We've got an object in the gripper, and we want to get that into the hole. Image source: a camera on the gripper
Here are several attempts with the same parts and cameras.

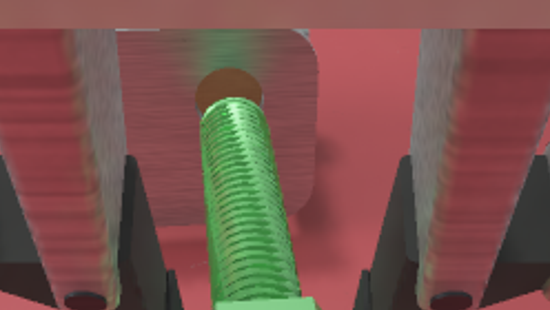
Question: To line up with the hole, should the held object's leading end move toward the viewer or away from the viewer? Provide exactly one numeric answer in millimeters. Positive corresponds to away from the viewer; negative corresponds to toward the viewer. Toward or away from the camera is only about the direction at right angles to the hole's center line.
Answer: -0.1
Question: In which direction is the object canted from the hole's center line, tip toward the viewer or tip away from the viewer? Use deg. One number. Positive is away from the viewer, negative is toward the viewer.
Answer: 0

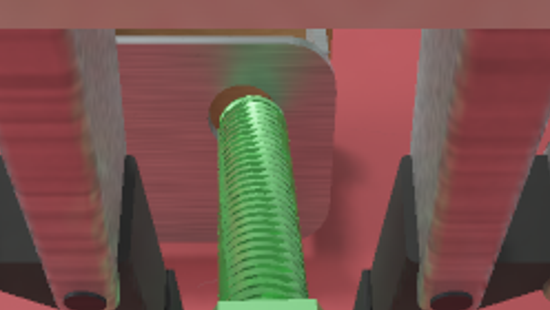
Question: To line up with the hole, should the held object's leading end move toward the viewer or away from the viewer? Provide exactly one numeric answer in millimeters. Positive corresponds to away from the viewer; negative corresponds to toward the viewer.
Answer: +0.8
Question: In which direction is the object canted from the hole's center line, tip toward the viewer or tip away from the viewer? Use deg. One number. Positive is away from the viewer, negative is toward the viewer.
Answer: 0

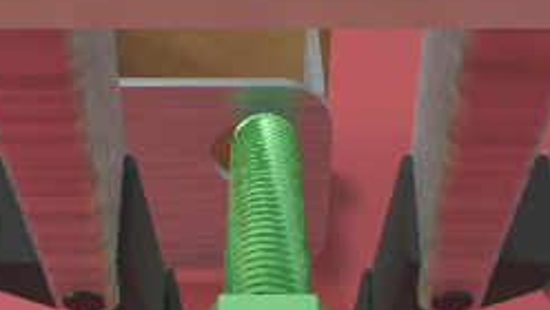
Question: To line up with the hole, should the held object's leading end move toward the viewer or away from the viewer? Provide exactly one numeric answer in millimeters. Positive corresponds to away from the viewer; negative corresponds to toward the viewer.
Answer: +7.6
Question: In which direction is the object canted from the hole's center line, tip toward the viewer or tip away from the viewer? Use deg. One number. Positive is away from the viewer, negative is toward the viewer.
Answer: +3

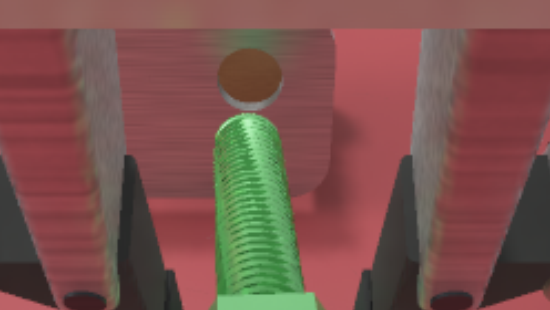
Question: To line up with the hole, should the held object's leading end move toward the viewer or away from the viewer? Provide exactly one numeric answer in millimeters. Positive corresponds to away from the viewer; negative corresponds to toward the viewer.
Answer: -3.4
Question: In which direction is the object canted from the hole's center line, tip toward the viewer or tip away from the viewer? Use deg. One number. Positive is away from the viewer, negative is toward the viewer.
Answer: +5
